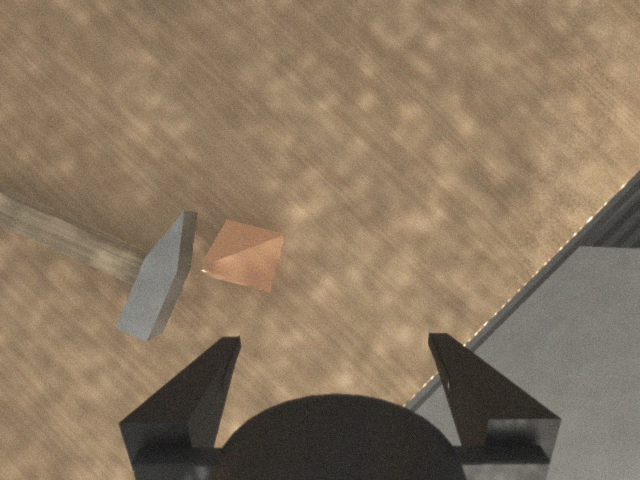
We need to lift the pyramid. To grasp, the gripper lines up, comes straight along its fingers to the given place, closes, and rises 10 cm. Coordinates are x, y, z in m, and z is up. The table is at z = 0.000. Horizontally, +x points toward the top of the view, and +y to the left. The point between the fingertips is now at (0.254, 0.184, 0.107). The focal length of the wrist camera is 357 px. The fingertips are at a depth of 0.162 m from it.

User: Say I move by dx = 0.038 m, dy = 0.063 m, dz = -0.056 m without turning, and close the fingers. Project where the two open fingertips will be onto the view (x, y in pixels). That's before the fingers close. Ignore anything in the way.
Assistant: (162, 251) and (299, 248)

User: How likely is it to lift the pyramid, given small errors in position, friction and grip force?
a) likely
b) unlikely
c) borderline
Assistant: a

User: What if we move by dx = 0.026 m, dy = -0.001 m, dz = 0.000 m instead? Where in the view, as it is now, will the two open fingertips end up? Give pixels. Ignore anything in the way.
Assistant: (243, 284) and (431, 280)

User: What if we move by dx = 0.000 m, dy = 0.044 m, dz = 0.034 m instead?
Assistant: (99, 367) and (331, 364)
